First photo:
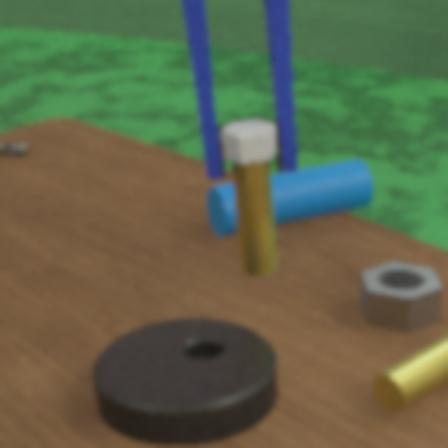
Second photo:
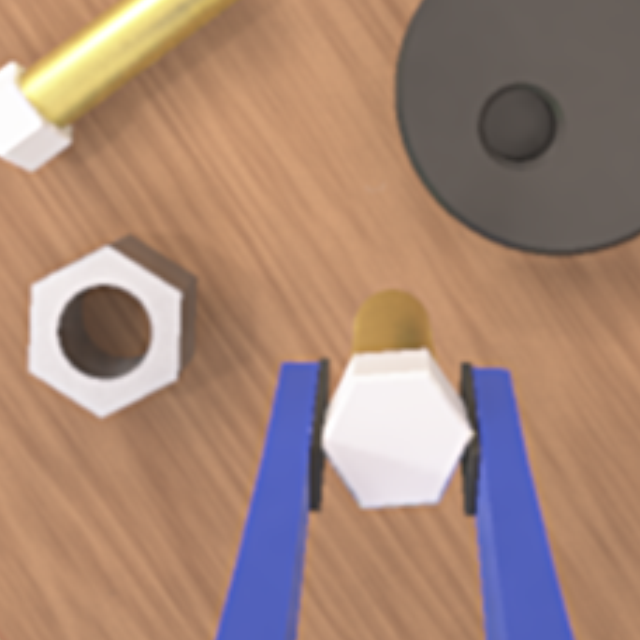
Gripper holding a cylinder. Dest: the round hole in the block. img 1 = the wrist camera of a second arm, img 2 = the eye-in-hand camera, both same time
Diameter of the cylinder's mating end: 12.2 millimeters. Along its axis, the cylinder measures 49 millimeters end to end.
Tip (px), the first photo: (259, 268)
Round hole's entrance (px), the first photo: (204, 347)
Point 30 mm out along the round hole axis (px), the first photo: (198, 259)
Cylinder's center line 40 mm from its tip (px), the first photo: (250, 154)
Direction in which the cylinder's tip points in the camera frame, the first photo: [0.07, 0.80, 0.59]
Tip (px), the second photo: (392, 326)
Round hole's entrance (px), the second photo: (521, 126)
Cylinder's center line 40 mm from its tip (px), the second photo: (395, 413)
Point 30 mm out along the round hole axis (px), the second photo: (541, 140)
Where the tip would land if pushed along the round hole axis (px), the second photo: (394, 310)
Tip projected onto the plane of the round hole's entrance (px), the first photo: (260, 296)
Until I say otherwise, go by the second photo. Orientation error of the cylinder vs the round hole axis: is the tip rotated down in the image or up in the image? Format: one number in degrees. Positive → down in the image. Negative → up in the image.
-0.4
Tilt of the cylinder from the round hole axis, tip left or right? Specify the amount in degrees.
Left, 2.1 deg
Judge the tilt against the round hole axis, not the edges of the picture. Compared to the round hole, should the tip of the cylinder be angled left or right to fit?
Right.
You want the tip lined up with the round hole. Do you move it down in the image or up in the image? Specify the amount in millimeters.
Up, 31.5 mm
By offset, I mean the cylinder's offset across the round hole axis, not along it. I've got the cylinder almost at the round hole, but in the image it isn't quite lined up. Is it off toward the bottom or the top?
bottom
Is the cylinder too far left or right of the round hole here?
left
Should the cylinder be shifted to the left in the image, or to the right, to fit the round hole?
It should be shifted to the right.
